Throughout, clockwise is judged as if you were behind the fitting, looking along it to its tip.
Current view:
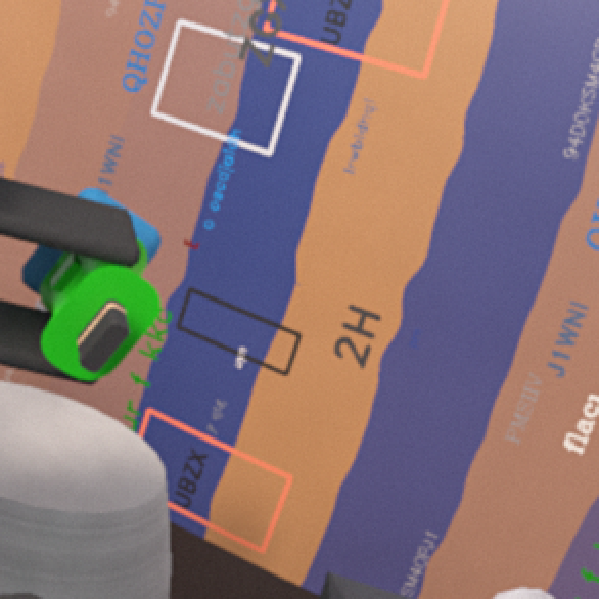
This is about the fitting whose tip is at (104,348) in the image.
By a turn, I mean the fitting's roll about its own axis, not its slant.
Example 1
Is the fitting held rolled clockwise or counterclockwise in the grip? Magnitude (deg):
20.1° counterclockwise
